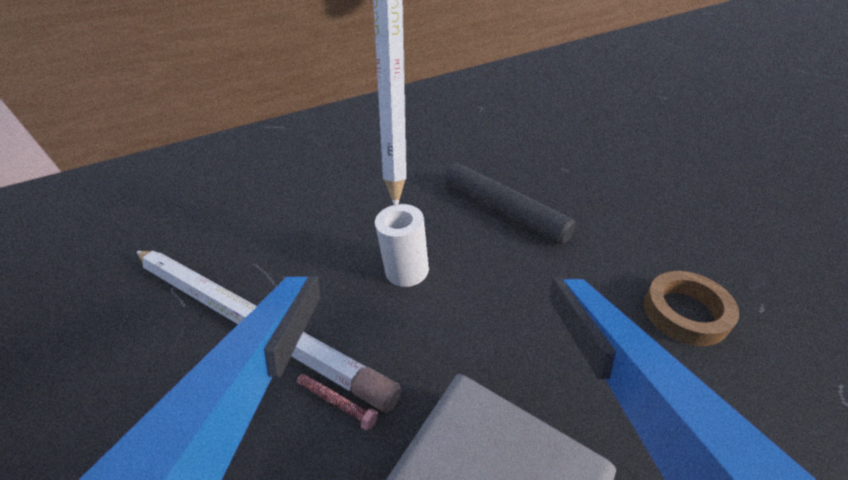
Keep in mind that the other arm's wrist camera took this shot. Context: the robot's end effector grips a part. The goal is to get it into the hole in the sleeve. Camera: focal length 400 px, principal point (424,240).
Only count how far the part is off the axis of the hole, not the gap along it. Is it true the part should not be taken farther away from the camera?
Yes
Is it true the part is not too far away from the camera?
No
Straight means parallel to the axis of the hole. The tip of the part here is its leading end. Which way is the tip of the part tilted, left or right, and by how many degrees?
Left, 6 degrees
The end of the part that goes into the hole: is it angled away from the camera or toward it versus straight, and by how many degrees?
Toward the camera, 12°
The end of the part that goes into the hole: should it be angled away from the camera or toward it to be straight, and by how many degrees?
Away from the camera, 12°
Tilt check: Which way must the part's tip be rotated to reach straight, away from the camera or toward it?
The tip must be rotated 12° away from the camera.
